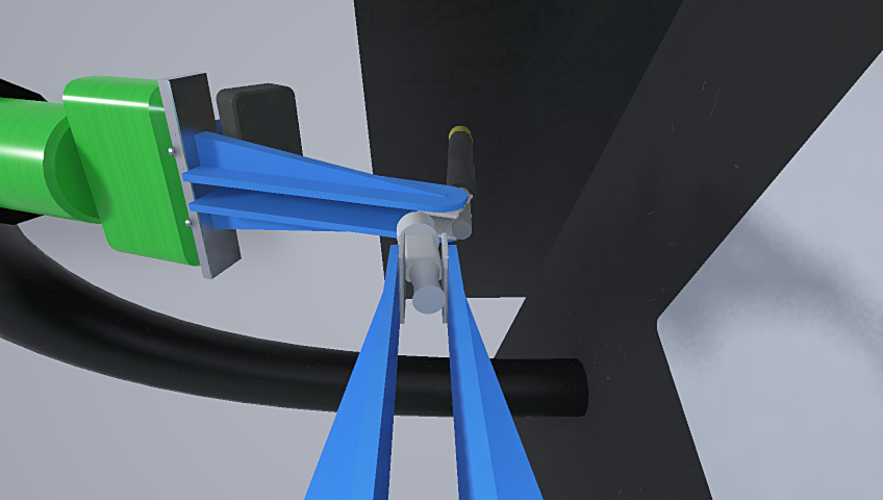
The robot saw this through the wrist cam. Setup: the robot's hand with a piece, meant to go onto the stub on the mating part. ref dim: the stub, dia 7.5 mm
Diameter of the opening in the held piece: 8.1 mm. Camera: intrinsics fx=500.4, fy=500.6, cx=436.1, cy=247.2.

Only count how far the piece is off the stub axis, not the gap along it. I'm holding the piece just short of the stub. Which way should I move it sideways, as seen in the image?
Right.

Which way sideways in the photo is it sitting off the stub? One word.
left

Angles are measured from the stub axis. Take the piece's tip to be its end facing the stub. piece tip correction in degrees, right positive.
9
